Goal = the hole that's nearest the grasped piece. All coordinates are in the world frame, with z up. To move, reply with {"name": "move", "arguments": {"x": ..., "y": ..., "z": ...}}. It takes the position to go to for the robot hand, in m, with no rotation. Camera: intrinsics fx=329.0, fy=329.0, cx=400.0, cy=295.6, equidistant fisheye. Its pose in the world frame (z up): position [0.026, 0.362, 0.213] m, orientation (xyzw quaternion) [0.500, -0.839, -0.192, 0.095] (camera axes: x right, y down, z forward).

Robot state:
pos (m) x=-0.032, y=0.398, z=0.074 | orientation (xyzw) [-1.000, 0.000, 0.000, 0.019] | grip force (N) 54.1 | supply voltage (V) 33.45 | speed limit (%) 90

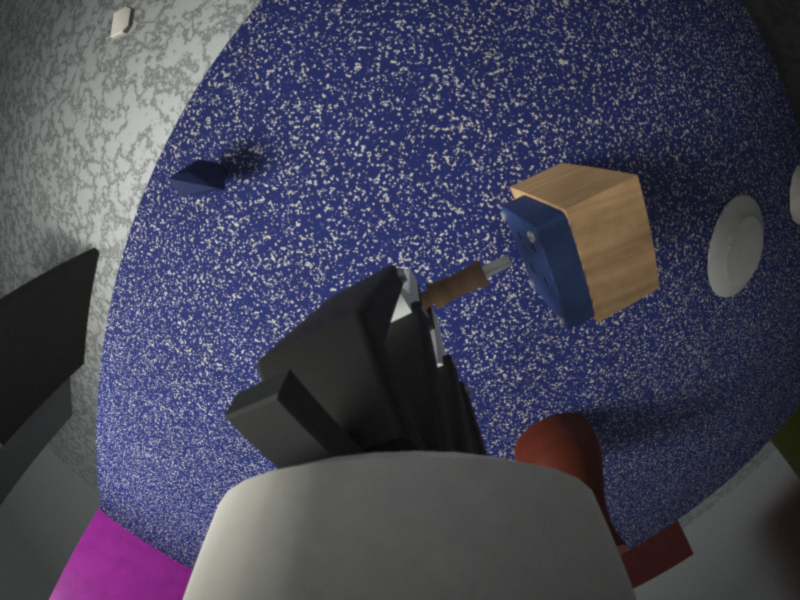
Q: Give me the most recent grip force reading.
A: 54.1 N
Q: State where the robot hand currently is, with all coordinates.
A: x=-0.032, y=0.398, z=0.074
